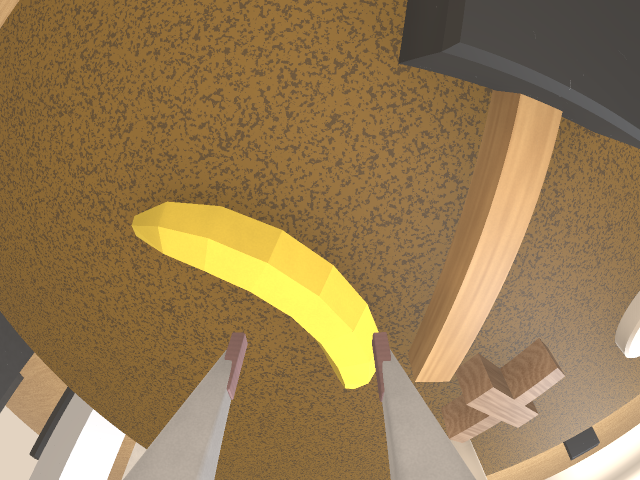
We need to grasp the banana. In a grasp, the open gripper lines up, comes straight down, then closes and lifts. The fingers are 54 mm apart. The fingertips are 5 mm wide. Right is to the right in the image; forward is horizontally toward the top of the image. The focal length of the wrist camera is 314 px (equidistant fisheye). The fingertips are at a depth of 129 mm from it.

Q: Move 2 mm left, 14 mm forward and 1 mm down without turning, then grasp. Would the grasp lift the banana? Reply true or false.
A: false

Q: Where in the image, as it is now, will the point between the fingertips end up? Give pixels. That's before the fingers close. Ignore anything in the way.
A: [302, 313]

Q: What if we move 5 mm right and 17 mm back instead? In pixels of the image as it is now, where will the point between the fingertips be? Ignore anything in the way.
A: [320, 365]

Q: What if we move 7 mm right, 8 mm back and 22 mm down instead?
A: [326, 319]

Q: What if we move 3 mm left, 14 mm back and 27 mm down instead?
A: [306, 321]

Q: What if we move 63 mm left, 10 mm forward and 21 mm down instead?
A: [183, 286]
